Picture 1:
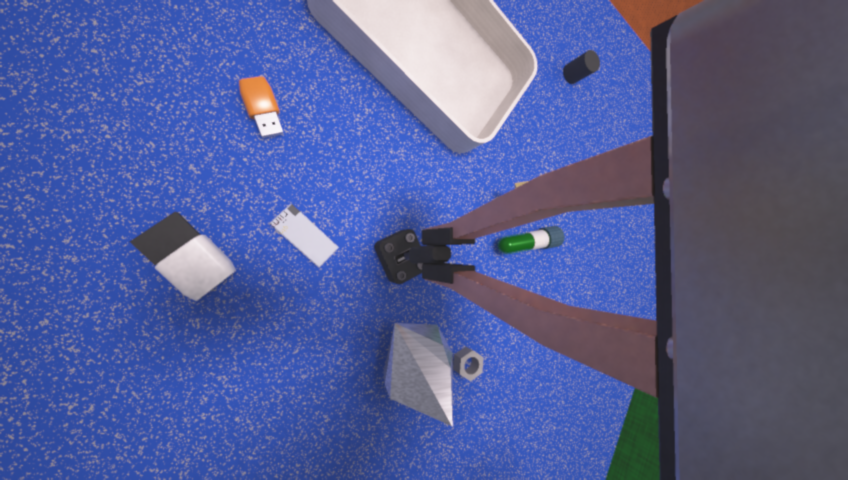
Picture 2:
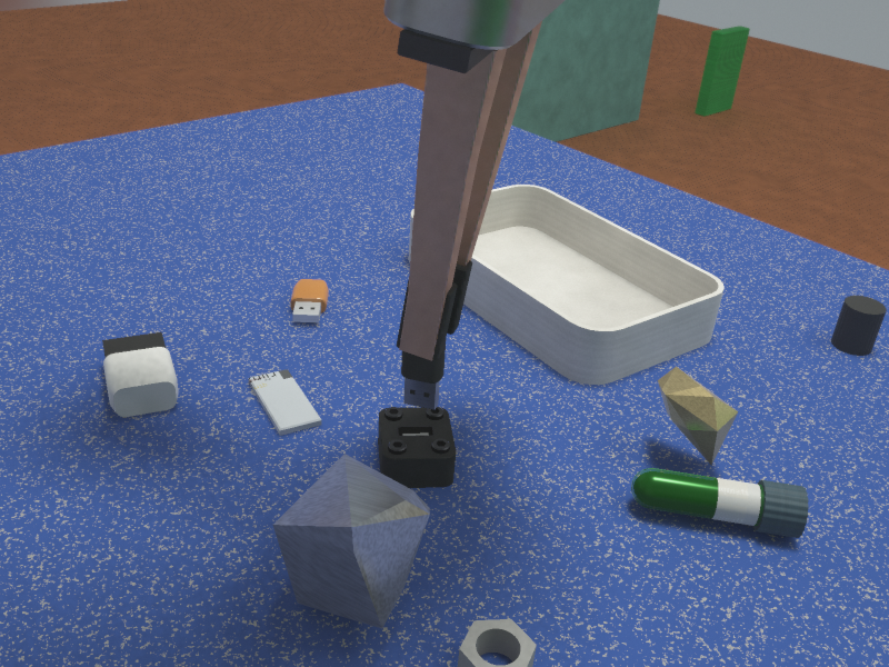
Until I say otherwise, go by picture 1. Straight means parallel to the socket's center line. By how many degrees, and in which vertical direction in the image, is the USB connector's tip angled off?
4° down

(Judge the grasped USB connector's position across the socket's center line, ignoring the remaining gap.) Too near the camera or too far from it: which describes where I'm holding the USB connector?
Too far from it.

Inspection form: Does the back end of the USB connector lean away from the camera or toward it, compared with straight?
The back end leans 2° toward the camera.

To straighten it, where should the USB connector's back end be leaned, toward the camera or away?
It should be leaned away from the camera.

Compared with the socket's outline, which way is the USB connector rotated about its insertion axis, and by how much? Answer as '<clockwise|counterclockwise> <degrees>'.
clockwise 24
